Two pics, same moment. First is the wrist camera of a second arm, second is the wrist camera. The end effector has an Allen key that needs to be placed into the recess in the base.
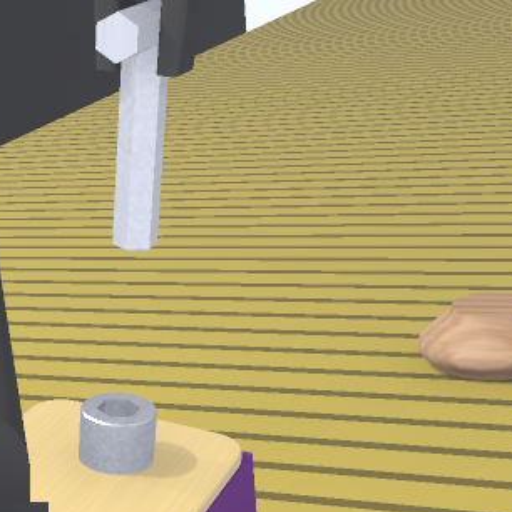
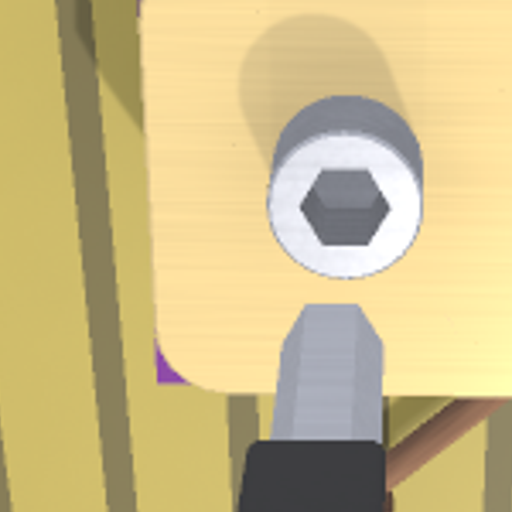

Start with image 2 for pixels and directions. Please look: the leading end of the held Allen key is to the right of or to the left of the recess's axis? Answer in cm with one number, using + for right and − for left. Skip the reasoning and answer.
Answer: -0.02

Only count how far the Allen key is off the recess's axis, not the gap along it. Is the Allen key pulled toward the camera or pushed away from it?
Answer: pulled
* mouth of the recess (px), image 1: (118, 408)
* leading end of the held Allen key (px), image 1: (134, 245)
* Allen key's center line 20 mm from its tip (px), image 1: (140, 146)
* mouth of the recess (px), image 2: (345, 207)
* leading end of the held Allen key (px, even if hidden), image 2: (333, 341)
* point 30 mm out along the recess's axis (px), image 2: (336, 327)
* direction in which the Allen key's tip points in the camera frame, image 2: [0.00, -0.51, 0.86]
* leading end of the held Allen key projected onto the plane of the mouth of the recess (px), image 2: (344, 193)
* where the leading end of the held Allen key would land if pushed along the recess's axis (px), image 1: (125, 409)
